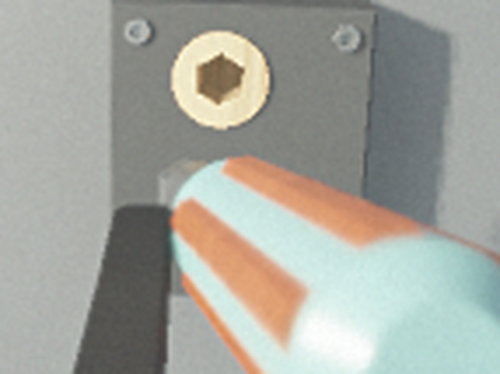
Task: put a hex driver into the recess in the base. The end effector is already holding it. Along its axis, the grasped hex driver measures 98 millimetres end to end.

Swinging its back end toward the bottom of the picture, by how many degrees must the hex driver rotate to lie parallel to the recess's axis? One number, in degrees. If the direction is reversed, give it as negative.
+10

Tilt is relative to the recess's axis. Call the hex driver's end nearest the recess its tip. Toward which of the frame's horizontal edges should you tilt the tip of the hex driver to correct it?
Toward the top edge

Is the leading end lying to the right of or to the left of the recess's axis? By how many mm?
3 mm left

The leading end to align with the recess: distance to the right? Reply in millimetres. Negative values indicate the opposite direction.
+3
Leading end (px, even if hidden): (185, 187)
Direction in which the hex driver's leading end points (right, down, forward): [-0.26, -0.16, 0.95]
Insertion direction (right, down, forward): [-0.02, -0.34, 0.94]

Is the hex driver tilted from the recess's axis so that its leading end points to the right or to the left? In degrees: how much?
14 degrees left

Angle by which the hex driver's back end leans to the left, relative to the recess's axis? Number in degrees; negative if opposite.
-14
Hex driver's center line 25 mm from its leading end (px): (215, 210)
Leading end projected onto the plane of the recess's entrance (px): (205, 118)
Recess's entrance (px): (220, 80)

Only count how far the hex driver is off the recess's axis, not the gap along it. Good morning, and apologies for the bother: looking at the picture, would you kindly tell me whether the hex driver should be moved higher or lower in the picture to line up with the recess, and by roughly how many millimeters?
Higher, by 7 mm
